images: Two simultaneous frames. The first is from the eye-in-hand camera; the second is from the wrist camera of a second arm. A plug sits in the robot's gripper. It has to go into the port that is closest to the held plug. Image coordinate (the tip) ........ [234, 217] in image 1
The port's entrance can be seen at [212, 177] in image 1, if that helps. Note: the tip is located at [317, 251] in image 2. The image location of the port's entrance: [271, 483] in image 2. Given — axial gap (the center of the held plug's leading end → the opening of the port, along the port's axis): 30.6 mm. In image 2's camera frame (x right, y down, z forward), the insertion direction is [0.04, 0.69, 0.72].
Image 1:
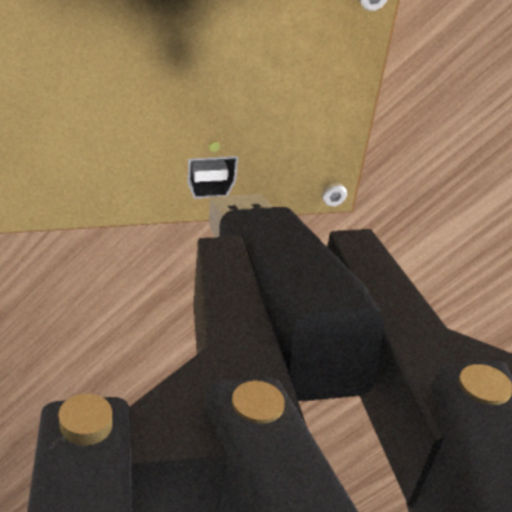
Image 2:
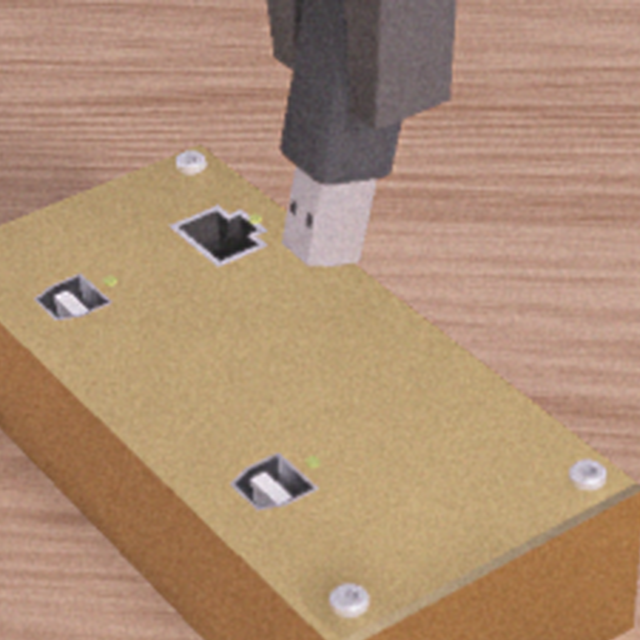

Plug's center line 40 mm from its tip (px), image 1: [325, 342]
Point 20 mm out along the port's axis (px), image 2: [259, 364]
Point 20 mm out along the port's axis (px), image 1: [232, 237]
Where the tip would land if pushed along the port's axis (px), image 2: [329, 439]
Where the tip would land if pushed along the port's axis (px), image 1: [201, 124]

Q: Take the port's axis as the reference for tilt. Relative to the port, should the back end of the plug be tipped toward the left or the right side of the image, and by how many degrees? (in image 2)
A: Toward the left side, 13.4 degrees

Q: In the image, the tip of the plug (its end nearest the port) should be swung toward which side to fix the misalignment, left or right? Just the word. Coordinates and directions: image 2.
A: right

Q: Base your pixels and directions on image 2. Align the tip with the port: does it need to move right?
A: No

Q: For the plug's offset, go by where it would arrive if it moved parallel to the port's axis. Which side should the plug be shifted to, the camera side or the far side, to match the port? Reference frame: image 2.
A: The camera side, 8.3 mm.

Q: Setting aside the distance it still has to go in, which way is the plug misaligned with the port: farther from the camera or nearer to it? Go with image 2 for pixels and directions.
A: Farther

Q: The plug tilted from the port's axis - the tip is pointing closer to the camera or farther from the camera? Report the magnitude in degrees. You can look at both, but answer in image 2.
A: Closer, 6.4°

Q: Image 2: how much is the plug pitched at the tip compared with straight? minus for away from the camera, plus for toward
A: +6.4°
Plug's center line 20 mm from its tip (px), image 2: [346, 102]
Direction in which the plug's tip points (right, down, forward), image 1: [-0.14, -0.45, 0.88]

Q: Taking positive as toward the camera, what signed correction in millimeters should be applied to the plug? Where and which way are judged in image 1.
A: -11.7 mm

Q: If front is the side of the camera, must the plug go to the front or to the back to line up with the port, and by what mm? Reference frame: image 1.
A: To the back, 11.7 mm.
